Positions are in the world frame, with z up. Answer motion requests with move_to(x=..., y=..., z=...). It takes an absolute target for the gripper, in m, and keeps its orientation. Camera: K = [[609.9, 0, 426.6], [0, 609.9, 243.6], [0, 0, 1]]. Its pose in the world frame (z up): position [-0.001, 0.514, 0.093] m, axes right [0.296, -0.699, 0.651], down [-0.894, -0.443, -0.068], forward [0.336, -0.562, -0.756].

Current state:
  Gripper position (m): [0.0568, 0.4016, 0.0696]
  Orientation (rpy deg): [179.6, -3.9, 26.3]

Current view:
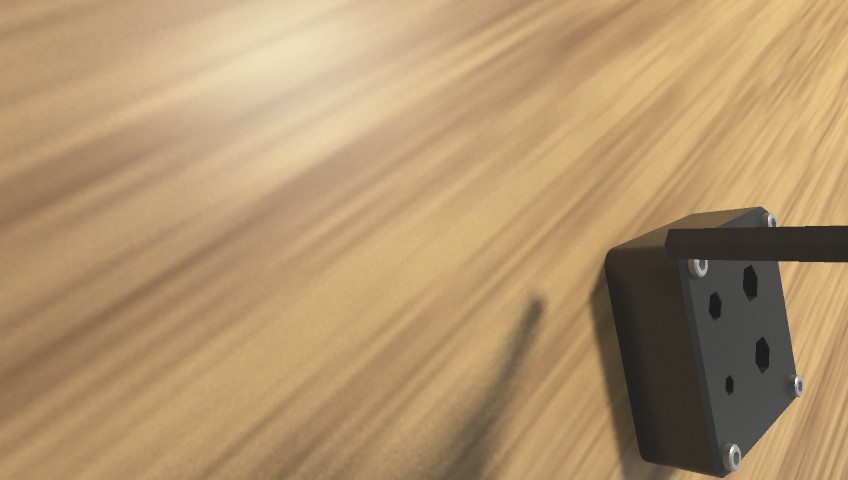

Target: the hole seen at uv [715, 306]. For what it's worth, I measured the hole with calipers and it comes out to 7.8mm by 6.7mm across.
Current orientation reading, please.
[179.6, -3.9, 26.3]

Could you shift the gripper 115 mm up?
move_to(x=0.0568, y=0.4016, z=0.1846)

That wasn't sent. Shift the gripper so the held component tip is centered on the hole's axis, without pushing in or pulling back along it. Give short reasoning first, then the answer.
Now at [0.0568, 0.4016, 0.0696]
Move by [0.0004, -0.0362, 0.0000]
x: 0.0568 + 0.0004 = 0.0572
y: 0.4016 - 0.0362 = 0.3654
z: 0.0696 + 0.0000 = 0.0696
Final answer: move_to(x=0.0572, y=0.3654, z=0.0696)
